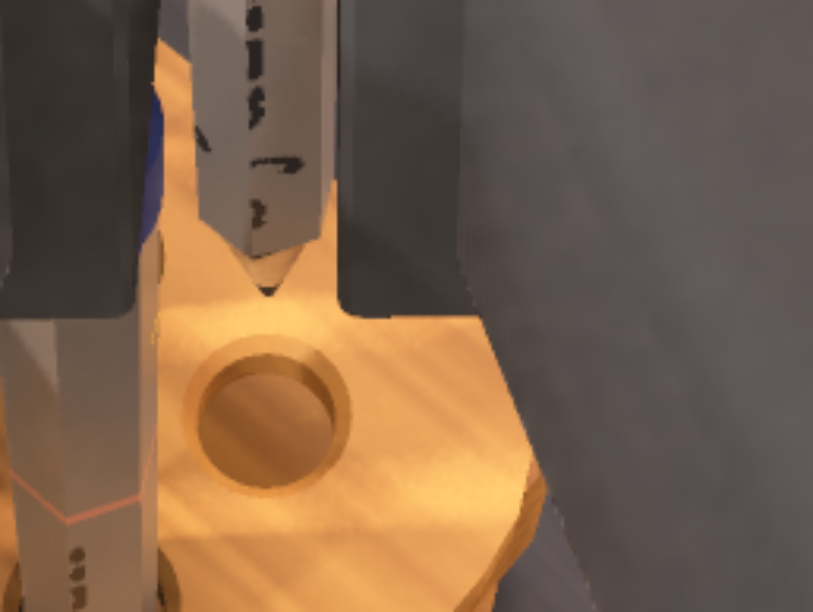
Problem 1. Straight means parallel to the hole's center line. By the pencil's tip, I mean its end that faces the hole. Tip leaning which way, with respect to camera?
Toward the camera.
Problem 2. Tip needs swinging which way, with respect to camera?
Away from the camera.
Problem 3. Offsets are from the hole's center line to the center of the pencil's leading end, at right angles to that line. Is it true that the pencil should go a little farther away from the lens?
No
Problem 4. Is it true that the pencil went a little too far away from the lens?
Yes
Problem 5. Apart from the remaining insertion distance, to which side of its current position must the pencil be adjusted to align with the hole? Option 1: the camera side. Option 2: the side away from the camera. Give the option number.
1
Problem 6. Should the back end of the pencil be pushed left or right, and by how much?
Right, 2°
